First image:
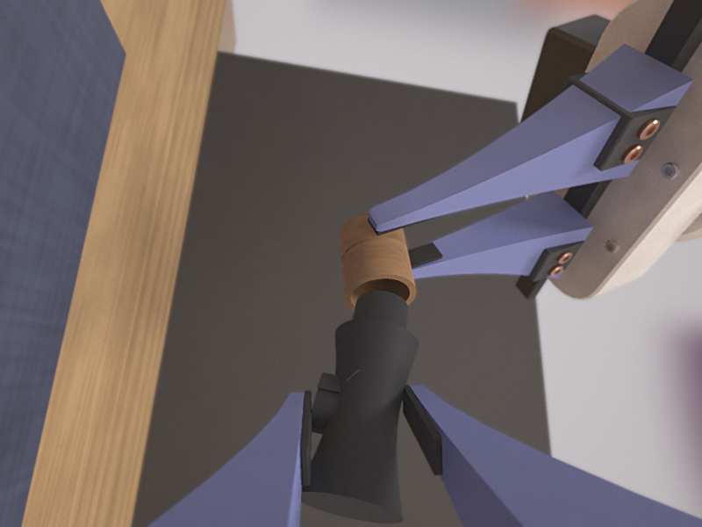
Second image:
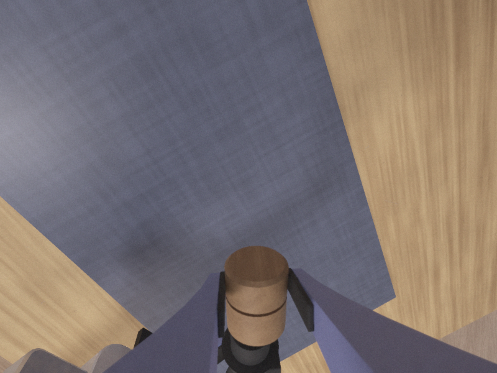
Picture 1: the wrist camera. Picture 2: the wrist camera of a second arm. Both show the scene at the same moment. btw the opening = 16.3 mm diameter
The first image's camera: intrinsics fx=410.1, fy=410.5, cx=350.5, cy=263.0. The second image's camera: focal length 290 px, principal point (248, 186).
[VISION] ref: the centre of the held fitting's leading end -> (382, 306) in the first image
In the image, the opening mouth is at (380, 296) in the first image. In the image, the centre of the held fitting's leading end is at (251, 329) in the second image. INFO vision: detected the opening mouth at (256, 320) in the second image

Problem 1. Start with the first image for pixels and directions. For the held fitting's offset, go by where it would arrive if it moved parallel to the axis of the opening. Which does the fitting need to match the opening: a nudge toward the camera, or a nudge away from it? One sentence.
It needs a nudge away from the camera.
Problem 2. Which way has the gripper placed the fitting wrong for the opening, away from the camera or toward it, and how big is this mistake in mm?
Toward the camera, 1.7 mm.
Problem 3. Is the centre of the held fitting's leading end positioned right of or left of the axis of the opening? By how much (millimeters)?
0.3 mm right
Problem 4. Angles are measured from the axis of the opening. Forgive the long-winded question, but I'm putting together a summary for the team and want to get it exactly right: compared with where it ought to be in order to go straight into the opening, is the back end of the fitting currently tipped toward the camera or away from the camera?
Toward
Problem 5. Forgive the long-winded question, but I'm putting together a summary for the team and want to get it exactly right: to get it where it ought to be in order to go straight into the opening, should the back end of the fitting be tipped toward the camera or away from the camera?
Away
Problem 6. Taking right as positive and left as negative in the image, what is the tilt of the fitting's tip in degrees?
15°
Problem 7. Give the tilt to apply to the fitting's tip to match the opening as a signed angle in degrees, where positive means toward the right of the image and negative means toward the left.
-15°
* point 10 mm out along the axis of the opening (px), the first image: (385, 328)
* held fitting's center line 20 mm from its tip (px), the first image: (370, 376)
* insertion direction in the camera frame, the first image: [-0.08, -0.77, 0.63]
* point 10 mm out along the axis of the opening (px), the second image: (256, 341)
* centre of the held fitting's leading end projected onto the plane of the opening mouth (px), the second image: (251, 320)
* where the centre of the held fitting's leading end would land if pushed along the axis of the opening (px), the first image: (380, 292)
